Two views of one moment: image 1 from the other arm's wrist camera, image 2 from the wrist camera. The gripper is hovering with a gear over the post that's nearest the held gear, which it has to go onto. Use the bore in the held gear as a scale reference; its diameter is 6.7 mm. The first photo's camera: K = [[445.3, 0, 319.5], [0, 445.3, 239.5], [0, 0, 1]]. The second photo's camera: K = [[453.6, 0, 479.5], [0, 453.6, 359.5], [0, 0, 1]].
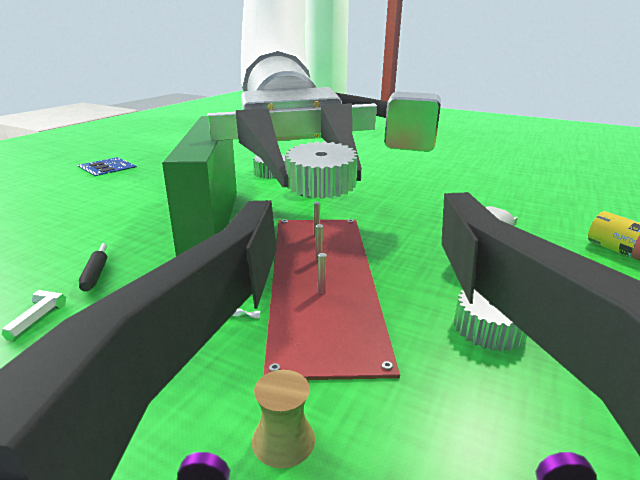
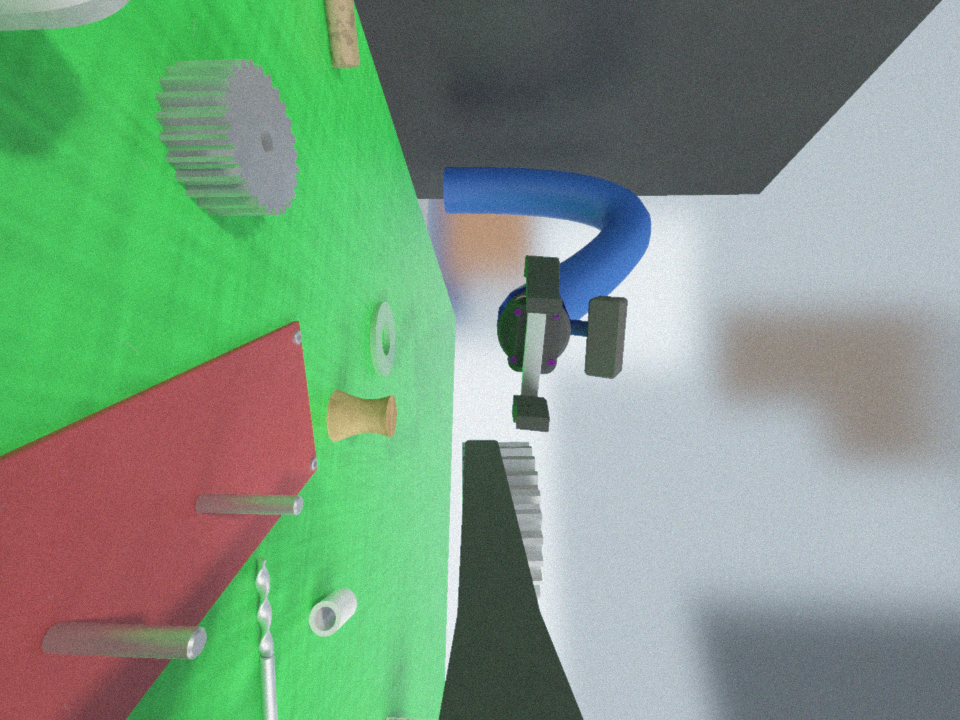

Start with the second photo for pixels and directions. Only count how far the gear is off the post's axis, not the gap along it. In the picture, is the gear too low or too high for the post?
It's too low in the picture.
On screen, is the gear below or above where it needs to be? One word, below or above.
below
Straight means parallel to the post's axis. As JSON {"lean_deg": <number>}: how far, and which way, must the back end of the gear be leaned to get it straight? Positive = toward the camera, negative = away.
{"lean_deg": 5}
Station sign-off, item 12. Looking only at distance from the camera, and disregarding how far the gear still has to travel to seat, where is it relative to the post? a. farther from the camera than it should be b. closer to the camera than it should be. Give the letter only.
b
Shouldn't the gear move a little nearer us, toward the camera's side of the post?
No
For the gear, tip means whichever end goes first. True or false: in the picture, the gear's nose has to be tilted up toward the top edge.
True
